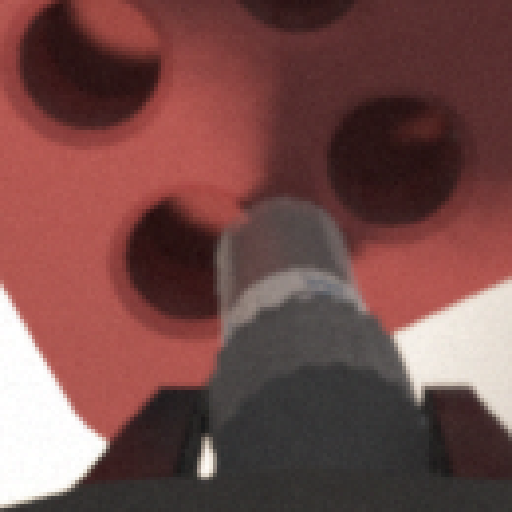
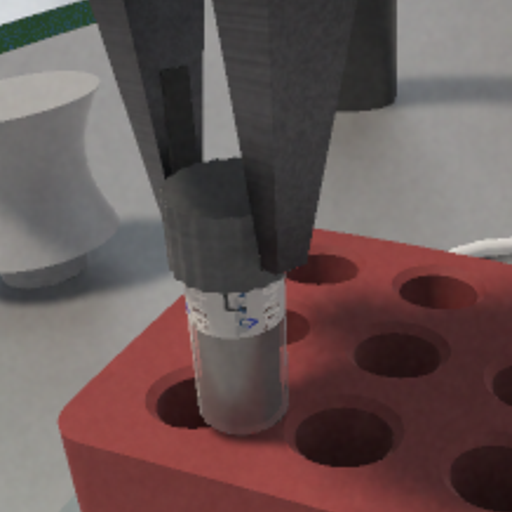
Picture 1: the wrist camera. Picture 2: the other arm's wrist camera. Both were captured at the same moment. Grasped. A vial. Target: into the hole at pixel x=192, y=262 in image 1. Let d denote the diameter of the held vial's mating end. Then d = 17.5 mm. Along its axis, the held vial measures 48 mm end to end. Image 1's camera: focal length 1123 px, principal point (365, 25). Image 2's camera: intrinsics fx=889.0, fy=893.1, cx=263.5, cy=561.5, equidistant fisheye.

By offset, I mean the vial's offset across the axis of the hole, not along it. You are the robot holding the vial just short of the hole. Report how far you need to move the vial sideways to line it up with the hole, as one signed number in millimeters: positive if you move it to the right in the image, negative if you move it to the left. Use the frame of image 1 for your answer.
-12 mm
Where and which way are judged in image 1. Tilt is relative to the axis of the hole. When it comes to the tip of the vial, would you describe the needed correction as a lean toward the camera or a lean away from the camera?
Away
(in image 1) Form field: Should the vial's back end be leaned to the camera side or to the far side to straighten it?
The back end should be leaned 3° to the camera side.
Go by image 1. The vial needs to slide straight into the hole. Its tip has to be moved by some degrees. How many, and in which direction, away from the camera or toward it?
3 degrees, away from the camera.
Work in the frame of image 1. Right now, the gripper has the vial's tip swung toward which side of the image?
Left
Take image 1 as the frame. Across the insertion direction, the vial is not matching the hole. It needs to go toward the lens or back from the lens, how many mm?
Back from the lens, 3 mm.
